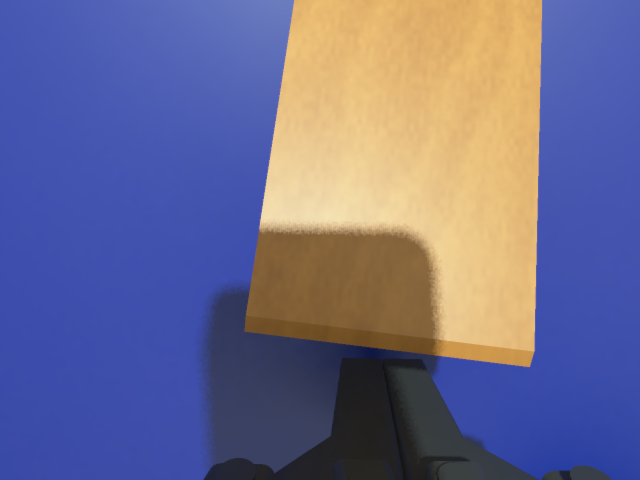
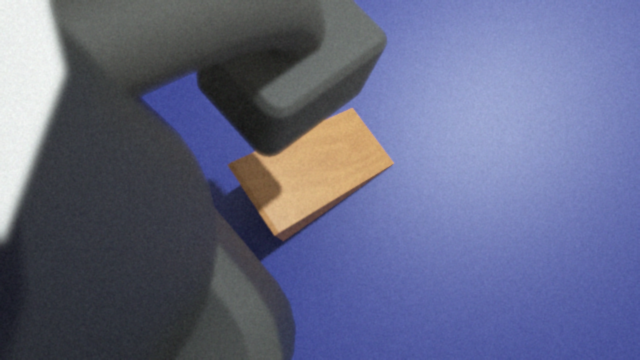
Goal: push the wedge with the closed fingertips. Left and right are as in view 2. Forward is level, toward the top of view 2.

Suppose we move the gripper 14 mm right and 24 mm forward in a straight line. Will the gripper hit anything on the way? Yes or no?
Yes
